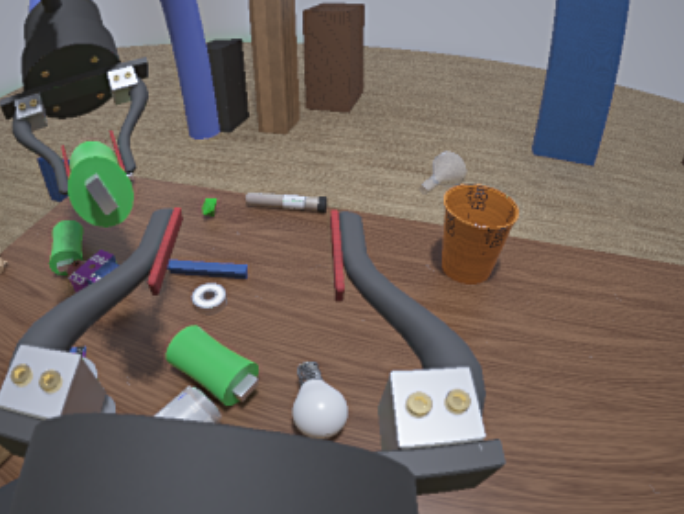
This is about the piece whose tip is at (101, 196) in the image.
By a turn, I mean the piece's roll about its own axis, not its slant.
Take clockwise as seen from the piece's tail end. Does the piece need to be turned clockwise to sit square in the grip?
No
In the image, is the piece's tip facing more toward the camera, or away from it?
Toward
